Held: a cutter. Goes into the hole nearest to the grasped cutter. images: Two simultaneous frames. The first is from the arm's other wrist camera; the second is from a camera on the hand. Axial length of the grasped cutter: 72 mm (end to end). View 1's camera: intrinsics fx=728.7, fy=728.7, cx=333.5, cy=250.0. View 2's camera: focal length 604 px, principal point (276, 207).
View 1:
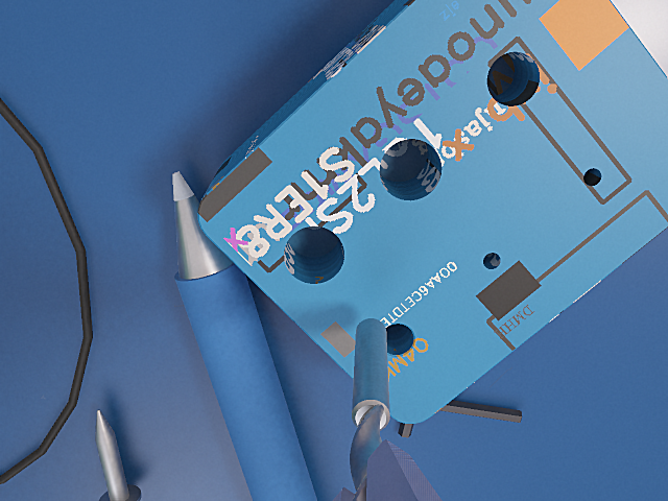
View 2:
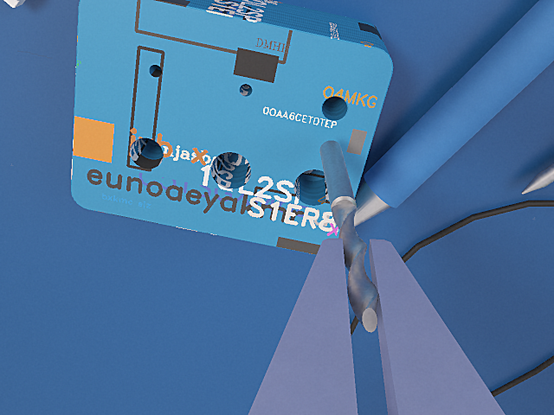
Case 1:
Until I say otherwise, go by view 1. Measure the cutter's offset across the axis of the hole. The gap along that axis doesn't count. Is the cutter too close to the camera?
Yes.

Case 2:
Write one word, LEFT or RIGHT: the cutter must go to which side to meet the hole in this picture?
RIGHT

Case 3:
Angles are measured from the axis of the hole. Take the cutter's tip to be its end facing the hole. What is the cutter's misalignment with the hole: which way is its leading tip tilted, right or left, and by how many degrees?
Right, 5 degrees

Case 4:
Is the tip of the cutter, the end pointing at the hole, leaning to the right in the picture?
Yes
